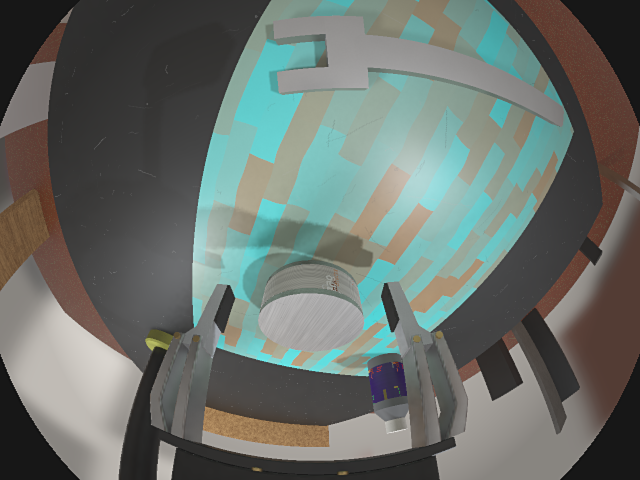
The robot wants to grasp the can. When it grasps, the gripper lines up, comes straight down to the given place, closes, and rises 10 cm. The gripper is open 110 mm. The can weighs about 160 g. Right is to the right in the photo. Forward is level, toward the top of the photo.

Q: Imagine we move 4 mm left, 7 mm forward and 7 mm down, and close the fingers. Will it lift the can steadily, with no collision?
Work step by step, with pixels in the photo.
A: Open fingertips: [228, 278] and [376, 276]
Their height above the table: 20 mm
Way in: clear.
The fingers overlap it by 15 mm from their tips.
They meet a corner or a slope.
That's too steep for friction to hold.
Answer: No.

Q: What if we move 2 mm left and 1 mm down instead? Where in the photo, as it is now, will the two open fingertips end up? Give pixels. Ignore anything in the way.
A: [231, 290] and [379, 288]

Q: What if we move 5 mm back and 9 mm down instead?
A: [237, 287] and [378, 285]

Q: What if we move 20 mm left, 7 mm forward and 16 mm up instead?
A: [199, 298] and [360, 301]

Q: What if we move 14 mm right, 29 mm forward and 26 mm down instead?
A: [250, 239] and [397, 236]
